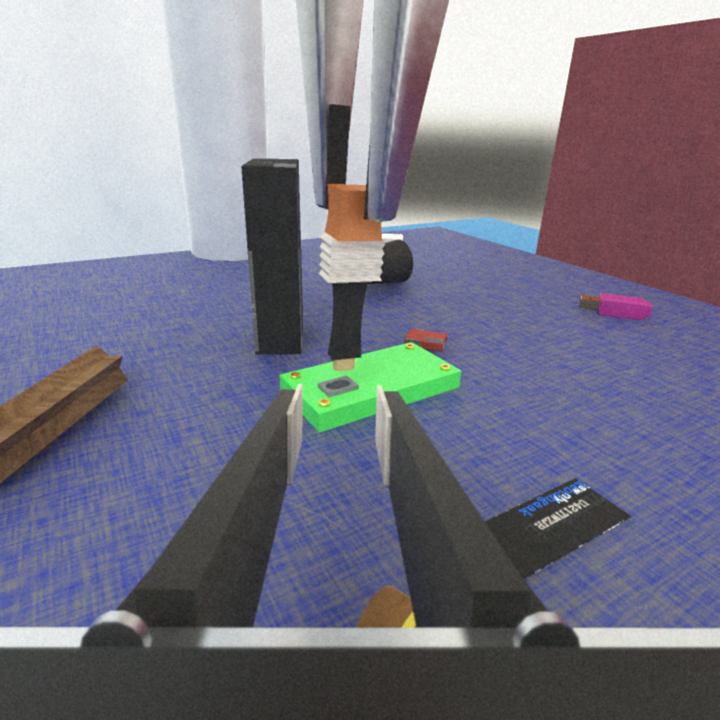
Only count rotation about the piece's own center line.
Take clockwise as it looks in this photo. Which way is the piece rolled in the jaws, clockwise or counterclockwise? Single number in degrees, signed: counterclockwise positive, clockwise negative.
-23.3
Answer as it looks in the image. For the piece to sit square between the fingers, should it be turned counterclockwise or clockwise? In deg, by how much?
Counterclockwise, 23.3°
